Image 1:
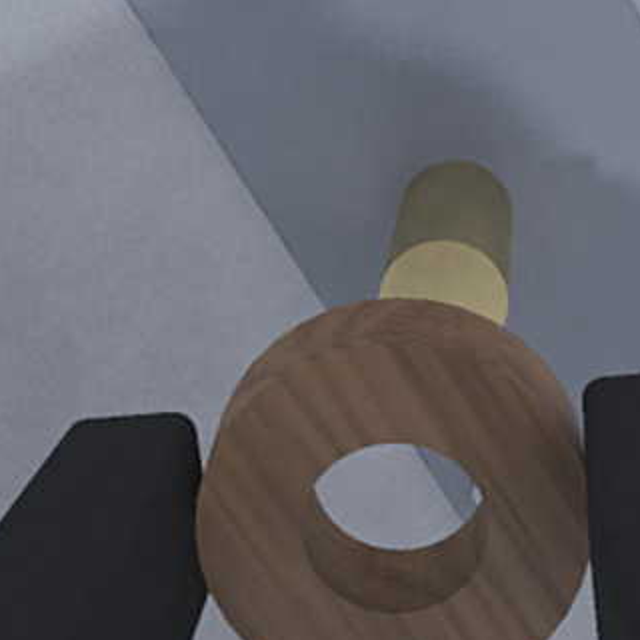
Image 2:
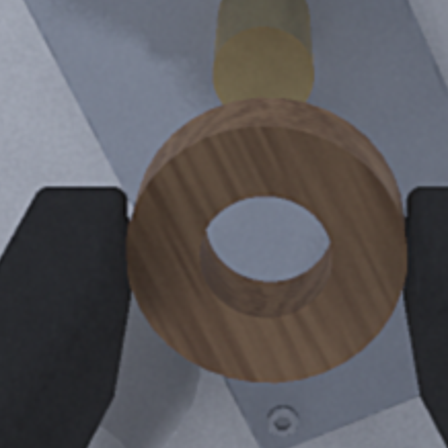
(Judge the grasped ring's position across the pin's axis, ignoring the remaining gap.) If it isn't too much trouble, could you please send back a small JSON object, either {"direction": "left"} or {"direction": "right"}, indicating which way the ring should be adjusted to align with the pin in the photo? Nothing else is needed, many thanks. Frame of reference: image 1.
{"direction": "right"}

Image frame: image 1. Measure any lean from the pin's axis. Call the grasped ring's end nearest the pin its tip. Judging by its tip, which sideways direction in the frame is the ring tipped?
Left

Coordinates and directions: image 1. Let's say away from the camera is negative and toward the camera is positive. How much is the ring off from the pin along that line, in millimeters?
+2.8 mm
